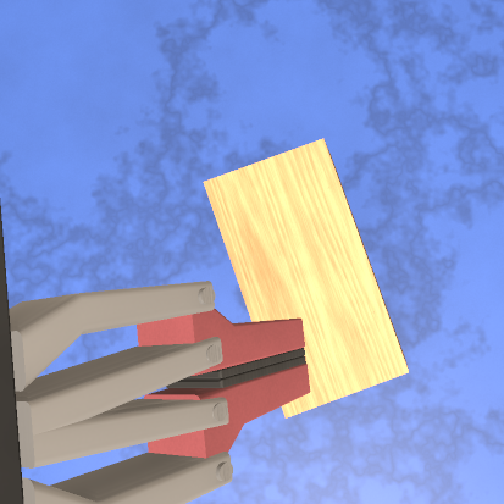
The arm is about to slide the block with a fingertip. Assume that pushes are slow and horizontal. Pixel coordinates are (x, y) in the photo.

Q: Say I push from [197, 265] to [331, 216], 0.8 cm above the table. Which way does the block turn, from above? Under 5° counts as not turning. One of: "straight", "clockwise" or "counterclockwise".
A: clockwise
